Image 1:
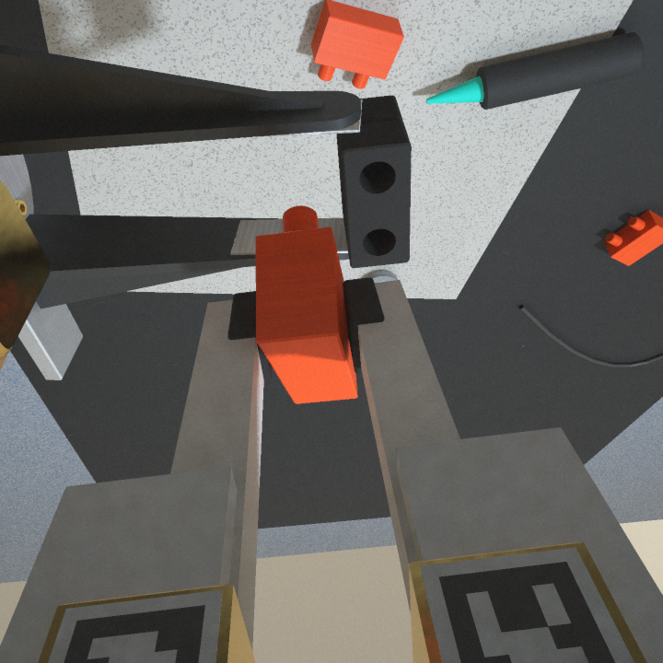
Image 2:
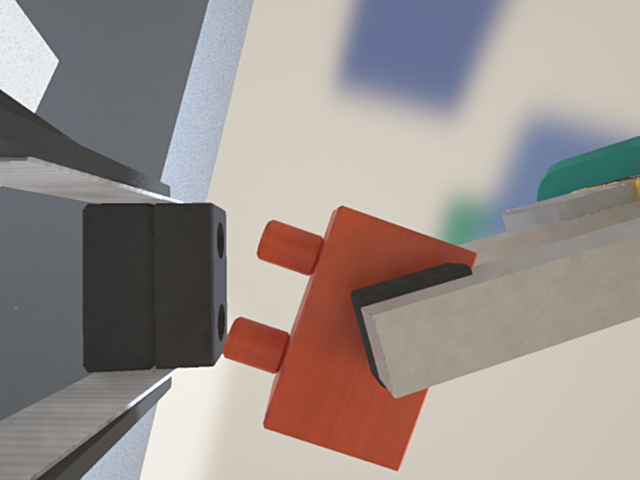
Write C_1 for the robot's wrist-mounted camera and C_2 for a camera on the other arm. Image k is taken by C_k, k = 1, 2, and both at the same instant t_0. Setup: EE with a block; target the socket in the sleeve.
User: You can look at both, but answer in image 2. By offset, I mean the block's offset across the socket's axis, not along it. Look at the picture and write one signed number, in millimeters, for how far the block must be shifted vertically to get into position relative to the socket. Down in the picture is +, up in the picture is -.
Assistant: -1.2 mm
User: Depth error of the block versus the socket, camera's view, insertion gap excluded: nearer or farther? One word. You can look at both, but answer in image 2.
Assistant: nearer
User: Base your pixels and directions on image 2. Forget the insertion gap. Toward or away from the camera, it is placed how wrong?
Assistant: Too much toward the camera
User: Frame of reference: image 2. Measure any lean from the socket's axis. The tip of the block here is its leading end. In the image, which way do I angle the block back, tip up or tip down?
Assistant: Tip down
